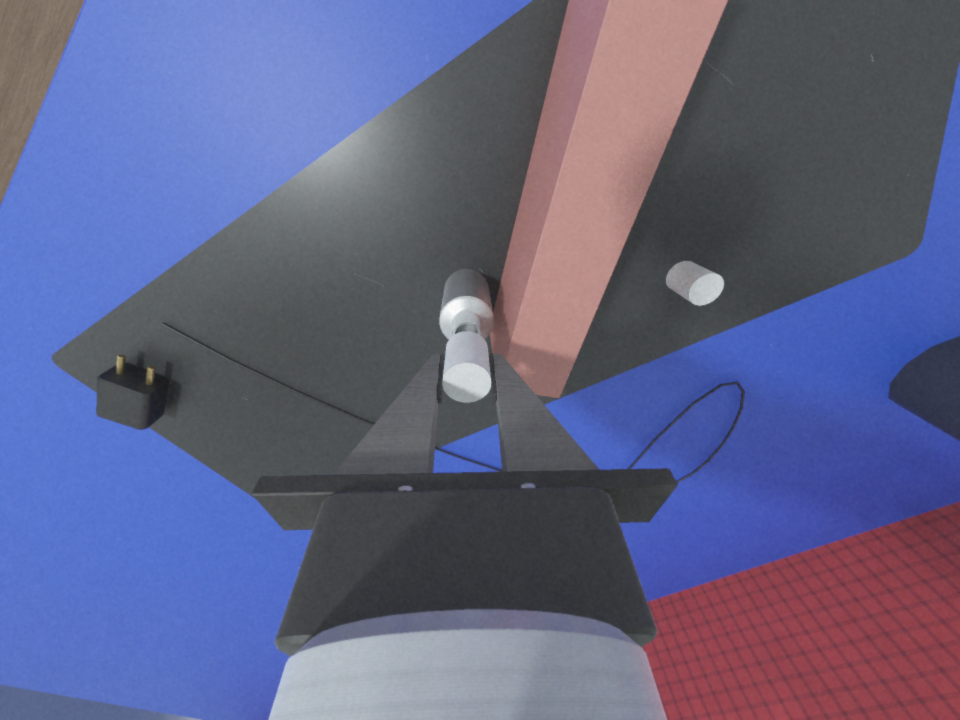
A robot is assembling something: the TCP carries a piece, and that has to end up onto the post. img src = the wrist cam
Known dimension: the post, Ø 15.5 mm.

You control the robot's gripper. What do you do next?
It's lined up and straight, so slide it straight on.
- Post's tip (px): (466, 334)
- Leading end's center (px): (466, 349)
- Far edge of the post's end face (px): (466, 347)
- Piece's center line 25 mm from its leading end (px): (466, 379)
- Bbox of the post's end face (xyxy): [452, 321, 481, 347]
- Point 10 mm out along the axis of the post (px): (466, 344)
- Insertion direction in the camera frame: [-0.02, -0.54, 0.84]
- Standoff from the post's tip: 15.5 mm
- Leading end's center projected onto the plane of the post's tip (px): (466, 334)
